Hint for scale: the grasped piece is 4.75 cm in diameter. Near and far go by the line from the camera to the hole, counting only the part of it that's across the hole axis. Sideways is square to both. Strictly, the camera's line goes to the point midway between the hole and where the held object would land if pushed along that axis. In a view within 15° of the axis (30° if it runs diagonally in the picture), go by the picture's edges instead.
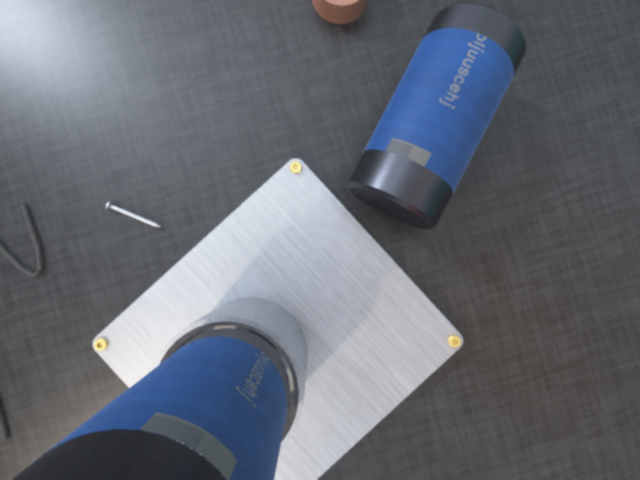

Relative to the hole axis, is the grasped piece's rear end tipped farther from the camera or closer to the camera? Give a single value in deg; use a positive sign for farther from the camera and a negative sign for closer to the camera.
1
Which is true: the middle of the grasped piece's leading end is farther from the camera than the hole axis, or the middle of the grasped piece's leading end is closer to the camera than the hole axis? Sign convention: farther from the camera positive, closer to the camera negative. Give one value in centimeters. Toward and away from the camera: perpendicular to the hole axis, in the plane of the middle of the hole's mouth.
-0.4
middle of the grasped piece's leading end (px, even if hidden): (229, 388)
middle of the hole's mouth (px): (225, 394)
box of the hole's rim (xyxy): [157, 326, 293, 462]
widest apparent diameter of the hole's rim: 137 px
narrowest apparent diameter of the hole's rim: 135 px
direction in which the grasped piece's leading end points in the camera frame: [0.00, 0.00, 1.00]
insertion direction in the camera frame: [0.00, 0.01, 1.00]
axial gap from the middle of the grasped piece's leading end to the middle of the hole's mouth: 0.2 cm
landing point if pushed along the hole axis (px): (230, 385)
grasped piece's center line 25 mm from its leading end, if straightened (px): (209, 419)
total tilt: 1°
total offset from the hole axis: 0.4 cm
